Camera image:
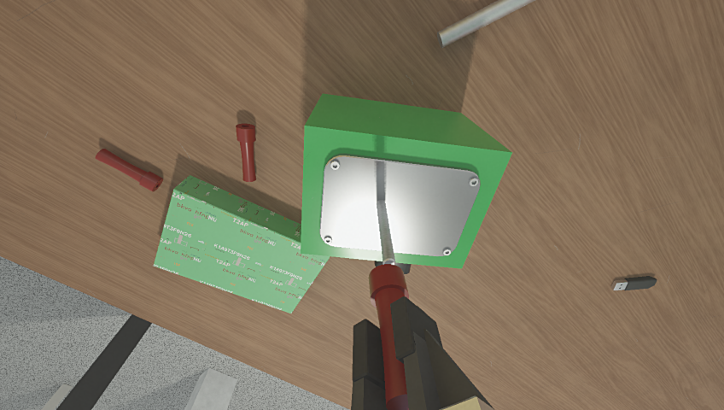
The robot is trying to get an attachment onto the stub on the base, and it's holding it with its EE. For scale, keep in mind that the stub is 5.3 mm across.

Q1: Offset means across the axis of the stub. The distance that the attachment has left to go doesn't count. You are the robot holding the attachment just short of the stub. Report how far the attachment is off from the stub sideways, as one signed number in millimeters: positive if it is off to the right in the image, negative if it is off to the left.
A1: -1.9 mm
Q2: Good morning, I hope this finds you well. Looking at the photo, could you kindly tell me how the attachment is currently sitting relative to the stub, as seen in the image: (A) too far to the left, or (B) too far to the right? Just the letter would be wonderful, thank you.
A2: A
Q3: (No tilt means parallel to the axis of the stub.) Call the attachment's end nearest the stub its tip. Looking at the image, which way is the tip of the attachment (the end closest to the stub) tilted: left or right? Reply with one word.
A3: left
